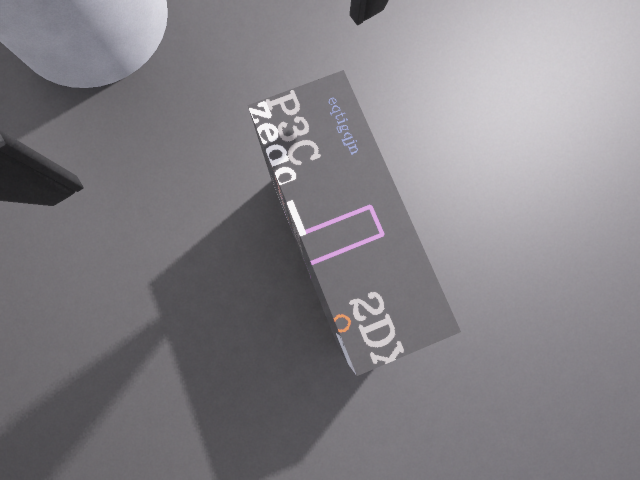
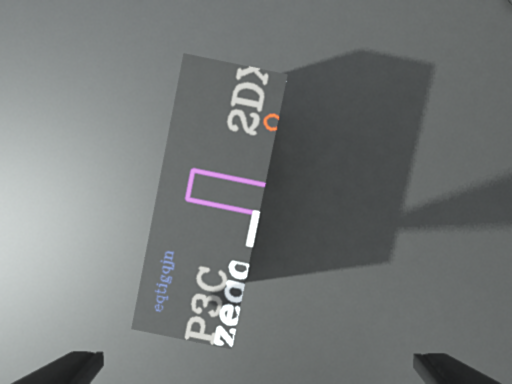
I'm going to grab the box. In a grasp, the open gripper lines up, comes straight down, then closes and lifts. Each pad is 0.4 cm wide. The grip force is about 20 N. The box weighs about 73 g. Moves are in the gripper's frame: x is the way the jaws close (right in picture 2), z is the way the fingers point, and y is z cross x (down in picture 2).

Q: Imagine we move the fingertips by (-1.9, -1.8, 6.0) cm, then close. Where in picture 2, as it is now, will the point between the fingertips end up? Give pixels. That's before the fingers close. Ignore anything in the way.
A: (211, 248)

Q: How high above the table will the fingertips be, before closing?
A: 5.9 cm

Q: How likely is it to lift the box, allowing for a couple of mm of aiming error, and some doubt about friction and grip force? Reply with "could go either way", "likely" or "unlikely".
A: likely
